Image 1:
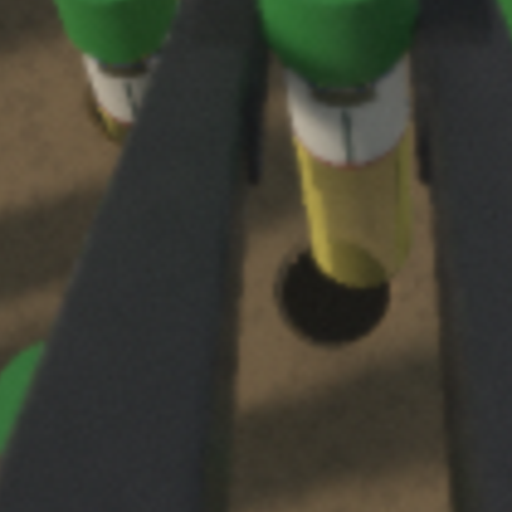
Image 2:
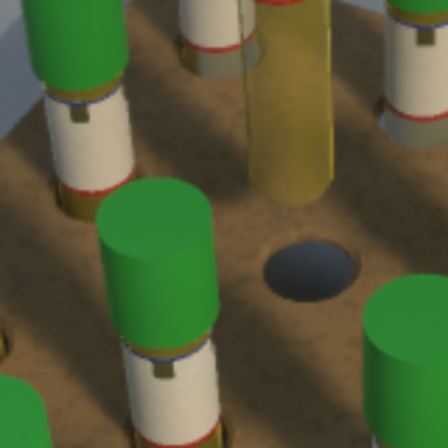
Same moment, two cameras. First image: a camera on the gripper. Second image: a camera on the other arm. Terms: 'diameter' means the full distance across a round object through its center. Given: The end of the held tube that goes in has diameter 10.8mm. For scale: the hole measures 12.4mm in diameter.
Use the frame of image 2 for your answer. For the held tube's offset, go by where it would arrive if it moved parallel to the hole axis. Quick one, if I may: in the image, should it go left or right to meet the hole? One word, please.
right

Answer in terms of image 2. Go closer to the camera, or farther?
Closer.

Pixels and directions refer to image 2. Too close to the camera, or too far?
Too far.

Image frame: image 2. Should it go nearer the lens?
Yes

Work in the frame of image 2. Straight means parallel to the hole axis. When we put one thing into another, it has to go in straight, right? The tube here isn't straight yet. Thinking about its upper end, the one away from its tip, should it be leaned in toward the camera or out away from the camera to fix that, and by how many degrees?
Out away from the camera, 2 degrees.

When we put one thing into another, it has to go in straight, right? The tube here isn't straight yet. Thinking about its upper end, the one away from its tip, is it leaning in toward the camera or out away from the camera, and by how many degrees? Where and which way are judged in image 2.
In toward the camera, 2 degrees.
